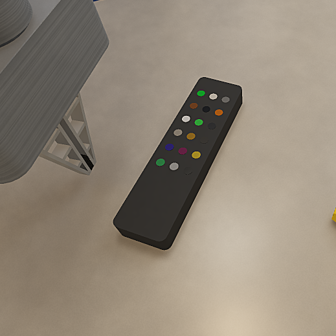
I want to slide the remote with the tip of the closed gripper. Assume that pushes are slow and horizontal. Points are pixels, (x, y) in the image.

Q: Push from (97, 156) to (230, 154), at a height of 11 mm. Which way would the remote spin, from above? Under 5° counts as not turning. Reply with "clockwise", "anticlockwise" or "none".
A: anticlockwise
